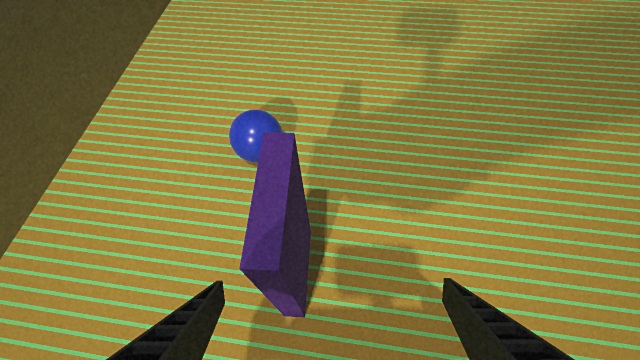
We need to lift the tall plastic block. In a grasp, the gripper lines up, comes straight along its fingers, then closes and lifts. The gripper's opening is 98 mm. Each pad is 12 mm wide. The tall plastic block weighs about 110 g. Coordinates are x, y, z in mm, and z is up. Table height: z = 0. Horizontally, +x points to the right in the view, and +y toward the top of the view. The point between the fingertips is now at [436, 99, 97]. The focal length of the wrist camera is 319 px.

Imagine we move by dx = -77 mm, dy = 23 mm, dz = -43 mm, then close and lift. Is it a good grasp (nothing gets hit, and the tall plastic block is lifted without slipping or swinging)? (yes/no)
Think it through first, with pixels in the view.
Open fingertips: [124, 268] and [284, 266]
Their height above the table: 54 mm
Way in: a finger hits the tall plastic block at [279, 292].
Answer: no

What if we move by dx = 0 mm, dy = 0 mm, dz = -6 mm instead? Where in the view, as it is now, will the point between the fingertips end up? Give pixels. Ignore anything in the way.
[332, 293]

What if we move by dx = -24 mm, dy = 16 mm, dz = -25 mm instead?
[288, 270]

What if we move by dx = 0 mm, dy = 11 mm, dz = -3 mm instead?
[331, 269]

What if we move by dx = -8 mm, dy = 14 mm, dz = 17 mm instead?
[312, 247]
